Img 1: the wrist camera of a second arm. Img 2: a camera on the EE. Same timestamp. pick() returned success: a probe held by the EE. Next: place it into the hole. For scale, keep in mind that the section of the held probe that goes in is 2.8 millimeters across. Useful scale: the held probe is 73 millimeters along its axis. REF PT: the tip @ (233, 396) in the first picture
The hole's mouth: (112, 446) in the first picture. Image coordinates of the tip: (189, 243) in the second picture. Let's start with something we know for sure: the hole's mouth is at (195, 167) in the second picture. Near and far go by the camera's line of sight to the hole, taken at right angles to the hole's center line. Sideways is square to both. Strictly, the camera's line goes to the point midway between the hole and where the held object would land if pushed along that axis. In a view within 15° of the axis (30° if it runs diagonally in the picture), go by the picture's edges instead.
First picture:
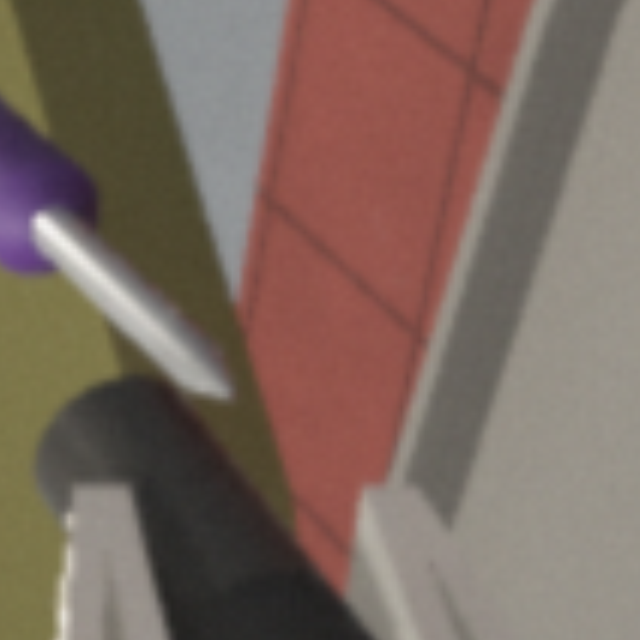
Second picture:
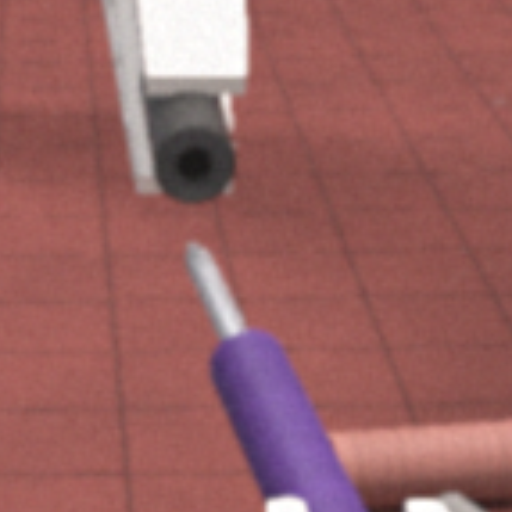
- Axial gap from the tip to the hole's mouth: 2 mm
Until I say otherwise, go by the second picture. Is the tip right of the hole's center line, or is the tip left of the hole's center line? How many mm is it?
Left, 2 mm
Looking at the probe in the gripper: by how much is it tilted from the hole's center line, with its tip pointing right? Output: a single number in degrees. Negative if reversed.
-7
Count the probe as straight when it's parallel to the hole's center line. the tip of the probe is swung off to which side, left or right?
left
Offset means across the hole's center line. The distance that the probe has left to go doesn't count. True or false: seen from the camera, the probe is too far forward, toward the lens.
False
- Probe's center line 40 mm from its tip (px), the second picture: (282, 441)
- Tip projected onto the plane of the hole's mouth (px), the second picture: (188, 233)
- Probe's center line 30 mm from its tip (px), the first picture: (18, 194)
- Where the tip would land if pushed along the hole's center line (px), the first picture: (252, 420)
